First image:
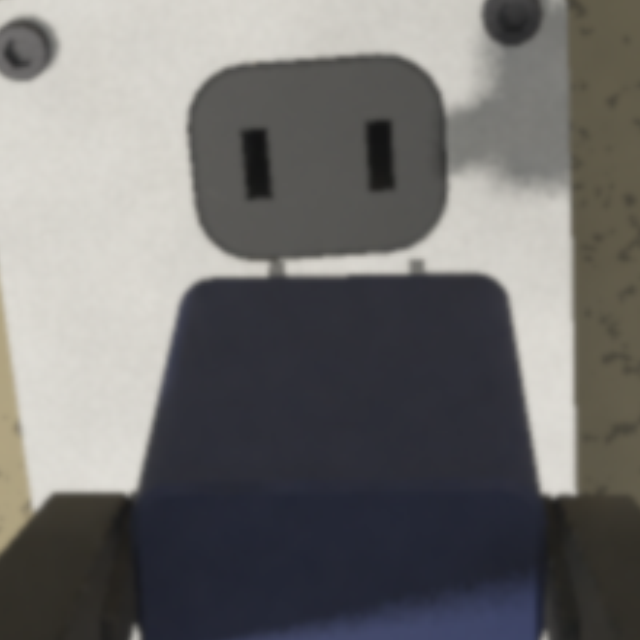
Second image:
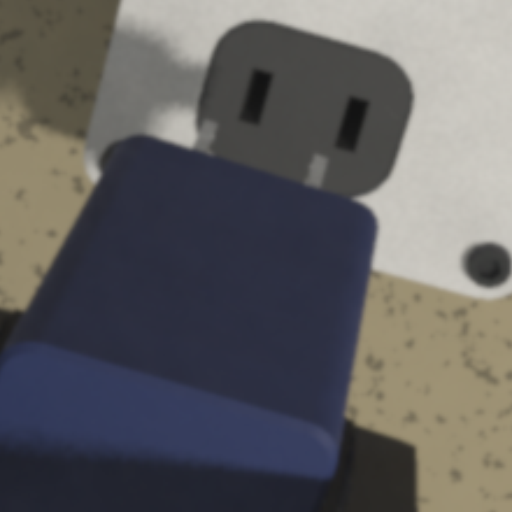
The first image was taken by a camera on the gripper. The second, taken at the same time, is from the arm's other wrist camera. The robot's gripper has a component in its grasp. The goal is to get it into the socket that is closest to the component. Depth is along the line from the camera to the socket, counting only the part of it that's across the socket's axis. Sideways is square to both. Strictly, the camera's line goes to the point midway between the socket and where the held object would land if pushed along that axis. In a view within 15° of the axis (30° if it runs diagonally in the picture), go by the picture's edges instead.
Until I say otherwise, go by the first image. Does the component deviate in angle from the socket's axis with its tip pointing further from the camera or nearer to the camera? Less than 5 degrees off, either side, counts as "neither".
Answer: neither
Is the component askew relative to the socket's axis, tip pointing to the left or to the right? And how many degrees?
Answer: 0.9 degrees right
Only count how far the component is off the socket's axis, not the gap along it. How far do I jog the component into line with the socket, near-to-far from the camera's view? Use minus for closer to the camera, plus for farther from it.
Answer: -4.4 mm
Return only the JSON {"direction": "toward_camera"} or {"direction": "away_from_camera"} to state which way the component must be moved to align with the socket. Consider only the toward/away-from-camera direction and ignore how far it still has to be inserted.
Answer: {"direction": "toward_camera"}
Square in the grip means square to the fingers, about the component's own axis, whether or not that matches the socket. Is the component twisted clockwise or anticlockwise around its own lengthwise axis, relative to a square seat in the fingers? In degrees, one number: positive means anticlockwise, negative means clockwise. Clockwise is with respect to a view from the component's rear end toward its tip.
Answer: 1.5
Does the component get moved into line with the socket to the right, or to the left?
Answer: left
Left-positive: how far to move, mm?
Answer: 2.9 mm
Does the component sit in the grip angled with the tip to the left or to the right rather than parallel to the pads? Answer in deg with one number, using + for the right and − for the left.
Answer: 0.6
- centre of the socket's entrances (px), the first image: (318, 160)
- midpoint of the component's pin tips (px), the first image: (347, 291)
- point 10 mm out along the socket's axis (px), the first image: (317, 190)
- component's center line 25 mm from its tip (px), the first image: (344, 400)
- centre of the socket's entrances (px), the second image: (304, 110)
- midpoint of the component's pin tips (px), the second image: (258, 162)
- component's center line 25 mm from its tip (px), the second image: (219, 271)
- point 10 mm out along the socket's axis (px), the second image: (292, 143)
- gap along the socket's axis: 26.5 mm
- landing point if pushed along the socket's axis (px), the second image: (293, 73)
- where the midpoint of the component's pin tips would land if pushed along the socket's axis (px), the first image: (346, 201)
